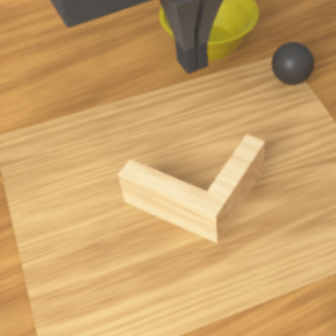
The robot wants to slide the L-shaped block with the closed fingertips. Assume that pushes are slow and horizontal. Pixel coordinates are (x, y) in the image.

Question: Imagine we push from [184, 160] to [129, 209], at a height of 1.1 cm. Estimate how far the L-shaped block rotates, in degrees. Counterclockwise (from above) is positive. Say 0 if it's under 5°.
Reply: 33
